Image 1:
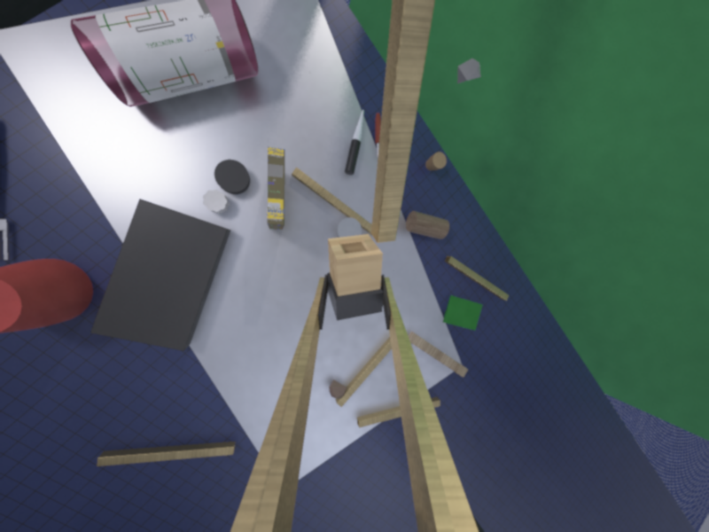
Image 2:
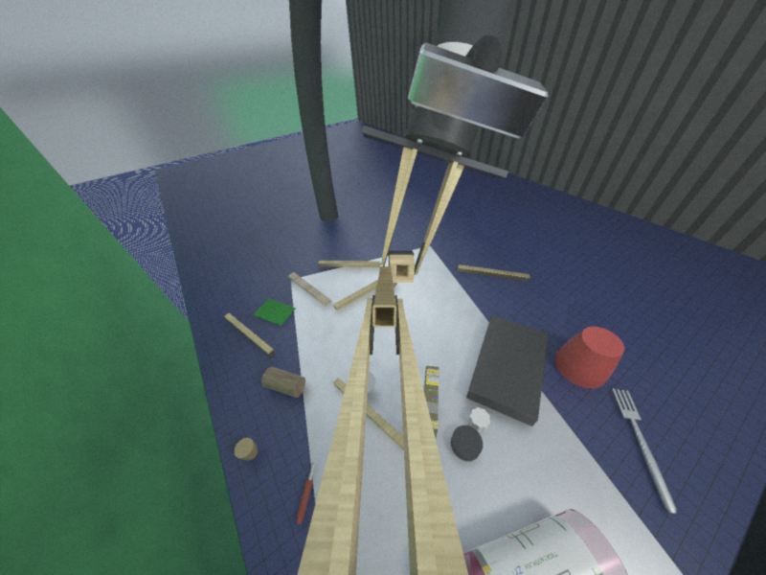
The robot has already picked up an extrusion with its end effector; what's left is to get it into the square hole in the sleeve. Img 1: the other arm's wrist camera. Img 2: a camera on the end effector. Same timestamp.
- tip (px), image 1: (383, 236)
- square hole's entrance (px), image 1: (353, 245)
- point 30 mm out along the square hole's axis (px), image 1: (354, 184)
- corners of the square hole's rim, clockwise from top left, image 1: (340, 242), (361, 239), (367, 249), (345, 252)
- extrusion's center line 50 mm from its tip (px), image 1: (397, 124)
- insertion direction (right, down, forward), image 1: [0.00, 0.85, 0.53]
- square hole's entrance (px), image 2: (402, 271)
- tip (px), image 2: (385, 271)
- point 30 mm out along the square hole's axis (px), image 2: (404, 280)
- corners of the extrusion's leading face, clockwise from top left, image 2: (380, 266), (391, 266), (391, 277), (380, 277)
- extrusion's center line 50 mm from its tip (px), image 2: (385, 281)
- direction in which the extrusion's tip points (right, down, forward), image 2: [0.01, -0.20, 0.98]
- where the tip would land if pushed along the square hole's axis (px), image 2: (385, 270)
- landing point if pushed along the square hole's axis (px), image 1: (382, 242)
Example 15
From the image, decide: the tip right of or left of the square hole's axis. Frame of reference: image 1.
right
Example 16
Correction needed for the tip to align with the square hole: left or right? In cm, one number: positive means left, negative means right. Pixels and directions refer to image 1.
1.45
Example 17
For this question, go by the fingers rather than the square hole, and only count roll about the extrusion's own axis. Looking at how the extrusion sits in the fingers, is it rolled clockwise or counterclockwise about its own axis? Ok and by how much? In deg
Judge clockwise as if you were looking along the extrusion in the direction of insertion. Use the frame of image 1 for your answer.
0°
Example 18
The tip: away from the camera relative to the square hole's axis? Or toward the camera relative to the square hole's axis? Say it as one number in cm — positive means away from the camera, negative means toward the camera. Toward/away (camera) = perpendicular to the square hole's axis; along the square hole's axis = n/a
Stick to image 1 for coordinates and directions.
0.48
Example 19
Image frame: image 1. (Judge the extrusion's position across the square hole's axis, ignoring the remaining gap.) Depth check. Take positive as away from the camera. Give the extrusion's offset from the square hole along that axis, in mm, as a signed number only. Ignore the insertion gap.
+4.8
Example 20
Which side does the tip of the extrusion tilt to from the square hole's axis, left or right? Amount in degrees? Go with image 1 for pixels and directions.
left, 2°
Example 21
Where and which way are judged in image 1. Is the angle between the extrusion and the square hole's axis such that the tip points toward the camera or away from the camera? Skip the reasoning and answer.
away
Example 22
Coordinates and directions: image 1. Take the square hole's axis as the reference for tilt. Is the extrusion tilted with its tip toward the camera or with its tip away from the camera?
It's tilted 6° with its tip away from the camera.
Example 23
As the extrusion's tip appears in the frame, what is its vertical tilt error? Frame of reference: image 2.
Tip tilted down
